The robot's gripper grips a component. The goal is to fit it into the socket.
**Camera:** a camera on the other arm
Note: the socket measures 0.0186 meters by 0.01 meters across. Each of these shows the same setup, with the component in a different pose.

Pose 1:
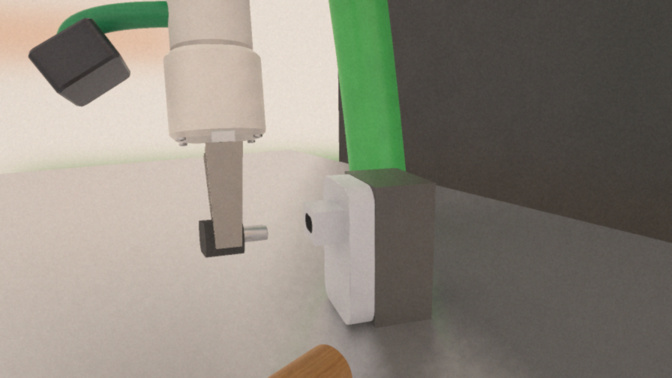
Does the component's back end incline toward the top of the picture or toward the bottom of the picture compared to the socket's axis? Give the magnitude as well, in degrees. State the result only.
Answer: 0°
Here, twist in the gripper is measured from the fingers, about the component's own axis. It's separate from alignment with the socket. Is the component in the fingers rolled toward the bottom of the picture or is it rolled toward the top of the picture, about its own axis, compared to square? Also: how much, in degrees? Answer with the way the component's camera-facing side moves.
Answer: 0°
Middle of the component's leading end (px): [265, 232]
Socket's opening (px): [308, 222]
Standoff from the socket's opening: 28.9 mm

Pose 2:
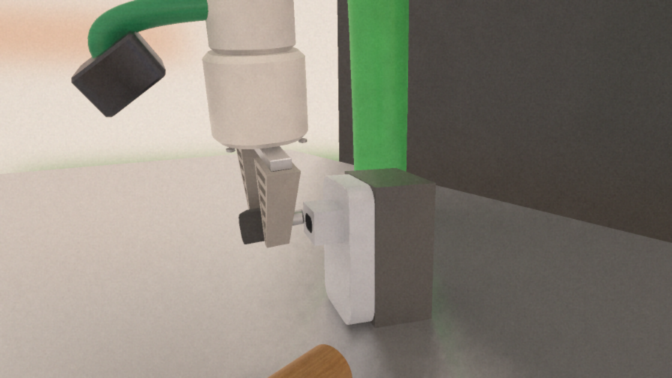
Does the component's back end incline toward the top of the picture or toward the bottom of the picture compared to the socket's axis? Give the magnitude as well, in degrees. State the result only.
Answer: Down, 5°
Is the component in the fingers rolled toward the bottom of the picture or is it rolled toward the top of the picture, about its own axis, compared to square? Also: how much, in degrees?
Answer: Up, 23°
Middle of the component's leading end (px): [303, 216]
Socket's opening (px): [308, 222]
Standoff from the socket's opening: 3.7 mm

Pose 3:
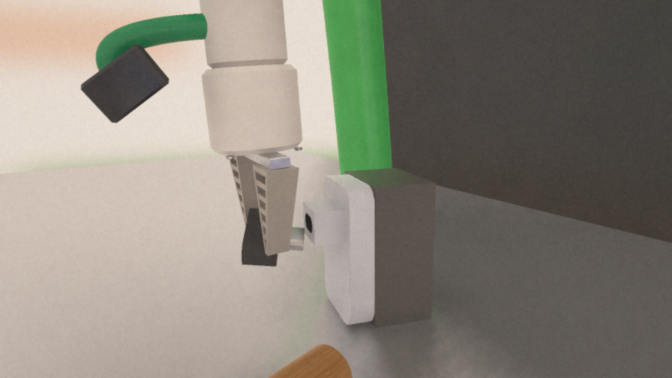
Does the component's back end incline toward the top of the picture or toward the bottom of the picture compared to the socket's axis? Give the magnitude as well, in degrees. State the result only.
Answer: Up, 10°
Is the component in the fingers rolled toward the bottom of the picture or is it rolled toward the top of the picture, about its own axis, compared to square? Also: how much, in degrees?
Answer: Down, 30°
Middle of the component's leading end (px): [303, 239]
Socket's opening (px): [308, 222]
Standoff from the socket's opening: 3.4 mm

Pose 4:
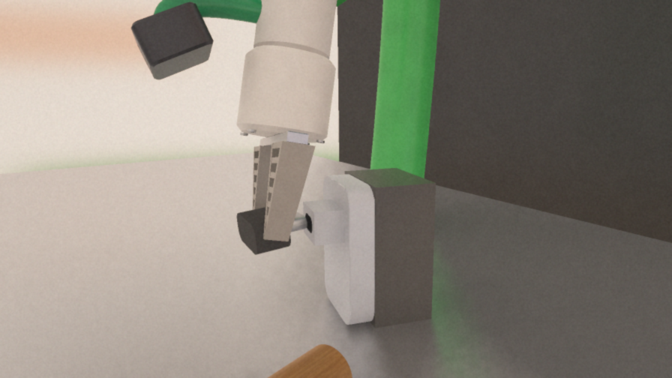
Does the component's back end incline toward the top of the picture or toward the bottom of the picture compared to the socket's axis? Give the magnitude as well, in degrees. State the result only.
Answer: Down, 7°
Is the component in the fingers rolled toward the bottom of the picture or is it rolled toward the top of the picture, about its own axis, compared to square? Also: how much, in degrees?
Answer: Down, 9°
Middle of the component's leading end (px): [302, 220]
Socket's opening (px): [308, 222]
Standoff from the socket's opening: 4.1 mm

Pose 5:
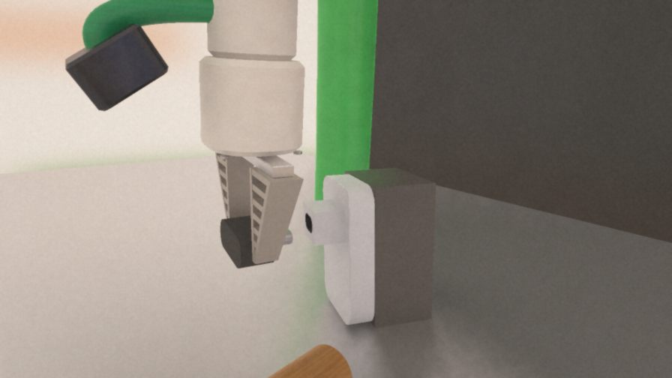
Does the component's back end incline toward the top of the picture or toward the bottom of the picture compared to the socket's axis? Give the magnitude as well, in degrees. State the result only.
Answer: Down, 2°
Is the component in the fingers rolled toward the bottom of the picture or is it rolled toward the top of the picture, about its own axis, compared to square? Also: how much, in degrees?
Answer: Down, 3°
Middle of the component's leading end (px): [287, 234]
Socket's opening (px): [308, 222]
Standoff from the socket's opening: 14.5 mm

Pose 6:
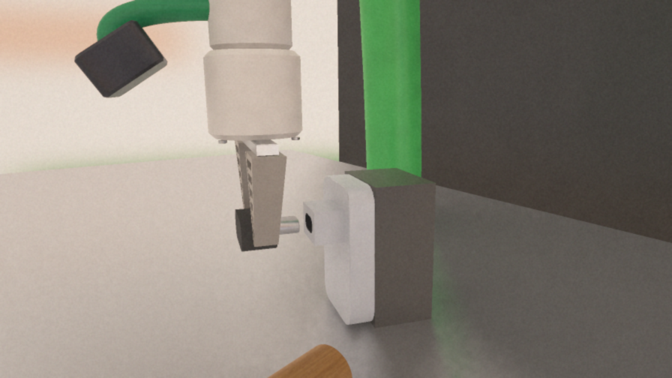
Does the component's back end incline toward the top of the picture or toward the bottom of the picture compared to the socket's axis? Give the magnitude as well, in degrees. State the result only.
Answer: 0°
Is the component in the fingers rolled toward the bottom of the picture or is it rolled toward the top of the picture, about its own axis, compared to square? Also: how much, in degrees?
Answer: 0°
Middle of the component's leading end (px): [296, 224]
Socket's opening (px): [308, 222]
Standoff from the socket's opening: 7.6 mm

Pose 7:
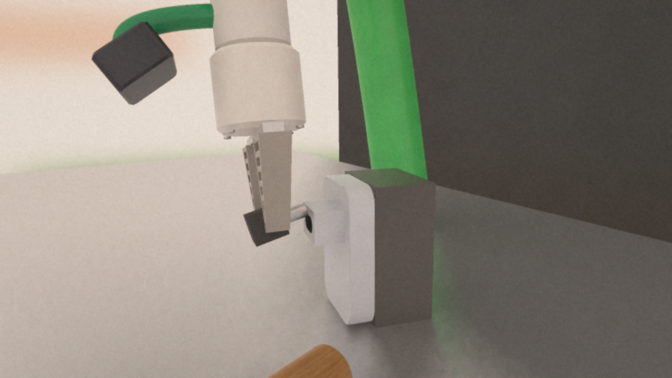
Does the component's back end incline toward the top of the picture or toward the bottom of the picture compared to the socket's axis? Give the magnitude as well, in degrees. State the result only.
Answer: Down, 16°
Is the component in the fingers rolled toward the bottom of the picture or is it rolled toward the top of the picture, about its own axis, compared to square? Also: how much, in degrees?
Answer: 0°
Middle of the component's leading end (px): [304, 209]
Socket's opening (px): [308, 222]
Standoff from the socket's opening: 2.2 mm
